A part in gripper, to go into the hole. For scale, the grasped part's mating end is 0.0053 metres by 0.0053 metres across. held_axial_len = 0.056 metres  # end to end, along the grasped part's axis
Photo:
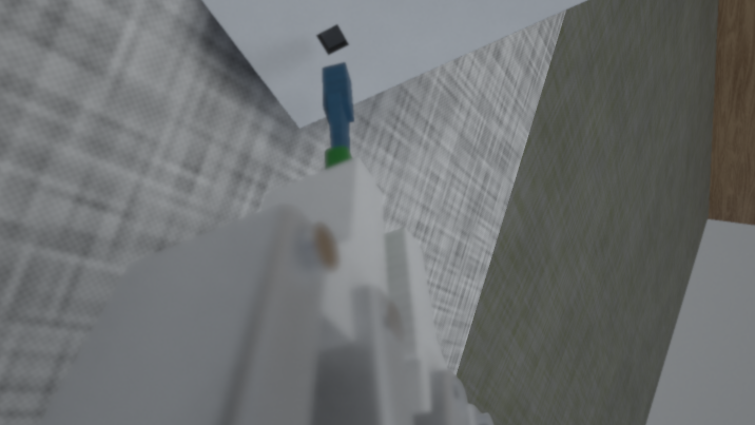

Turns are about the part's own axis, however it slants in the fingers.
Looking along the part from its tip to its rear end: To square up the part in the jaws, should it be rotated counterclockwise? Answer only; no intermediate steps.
No
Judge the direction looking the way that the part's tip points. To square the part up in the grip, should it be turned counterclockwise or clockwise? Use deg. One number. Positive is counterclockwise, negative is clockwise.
14
